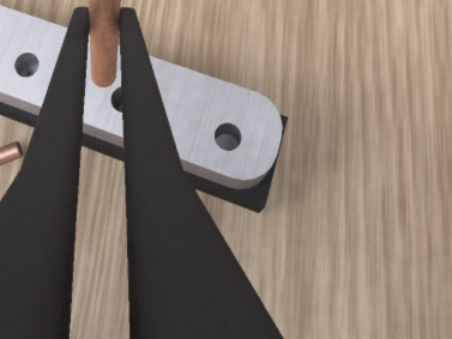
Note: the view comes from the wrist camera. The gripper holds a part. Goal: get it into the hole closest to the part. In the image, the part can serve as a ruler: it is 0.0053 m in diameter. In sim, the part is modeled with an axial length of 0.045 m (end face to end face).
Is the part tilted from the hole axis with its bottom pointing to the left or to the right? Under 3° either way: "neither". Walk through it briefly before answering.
Bottom at x=103, y=75
30 mm back along its center line: x=104, y=17
If it were straight, that would be at x=81, y=34
The difference has a component of 22.6 px to the right
At about 5.8 px/mm, that's 22.6 / 5.8 = 3.9 mm
Its rear end leans asin(3.9 / 30) = 7° that way, so its bottom points to the left
Answer: Left
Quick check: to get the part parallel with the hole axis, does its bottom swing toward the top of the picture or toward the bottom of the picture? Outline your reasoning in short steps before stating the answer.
Bottom at x=103, y=75
30 mm back along its center line: x=104, y=17
If it were straight, that would be at x=81, y=34
The difference has a component of 17.7 px toward the top of the picture
At about 5.69 px/mm, that's 17.7 / 5.69 = 3.1 mm
Its rear end leans asin(3.1 / 30) = 6° that way, so its bottom points toward the bottom of the picture
Answer: Up
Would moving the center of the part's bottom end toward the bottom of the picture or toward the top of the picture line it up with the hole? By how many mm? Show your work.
Bottom at x=103, y=75, hole at x=123, y=99
Gap along the axis ≈ 38.0 mm
Pushed straight in, it lands at x=122, y=110
Its miss has a component of 11.1 px toward the bottom of the picture
Scale that way ≈ 4.03 px/mm
Offset = 11.1 / 4.03 = 2.8 mm
Answer: Up, 2.8 mm
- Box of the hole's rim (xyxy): [110, 86, 136, 112]
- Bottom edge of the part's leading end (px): x=103, y=86
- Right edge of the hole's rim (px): x=136, y=99
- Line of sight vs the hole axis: 13°
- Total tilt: 10°
